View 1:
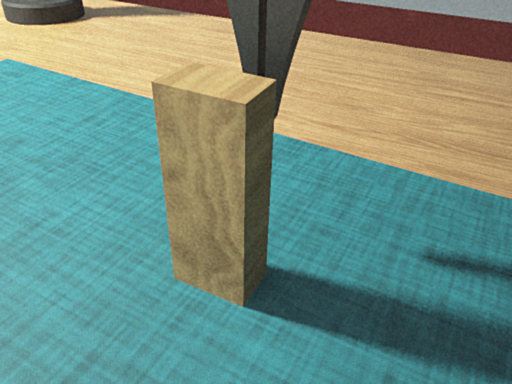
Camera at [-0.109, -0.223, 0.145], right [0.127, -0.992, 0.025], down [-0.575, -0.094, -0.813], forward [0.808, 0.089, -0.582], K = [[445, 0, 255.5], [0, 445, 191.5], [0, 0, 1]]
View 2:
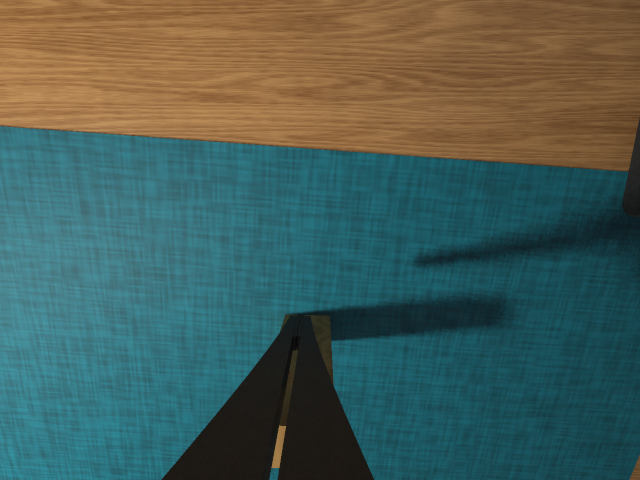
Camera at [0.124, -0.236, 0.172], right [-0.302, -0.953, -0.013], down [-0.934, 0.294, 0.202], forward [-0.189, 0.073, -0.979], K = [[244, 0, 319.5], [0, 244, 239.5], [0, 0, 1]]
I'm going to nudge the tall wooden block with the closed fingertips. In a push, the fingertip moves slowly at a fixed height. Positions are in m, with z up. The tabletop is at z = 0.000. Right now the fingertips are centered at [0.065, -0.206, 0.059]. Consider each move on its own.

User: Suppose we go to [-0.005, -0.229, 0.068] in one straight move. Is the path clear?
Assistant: No

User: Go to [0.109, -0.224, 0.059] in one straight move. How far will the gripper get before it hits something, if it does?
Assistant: All the way

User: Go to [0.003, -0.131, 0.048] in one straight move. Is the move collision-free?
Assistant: No

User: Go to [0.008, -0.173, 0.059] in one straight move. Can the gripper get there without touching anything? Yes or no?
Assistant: No
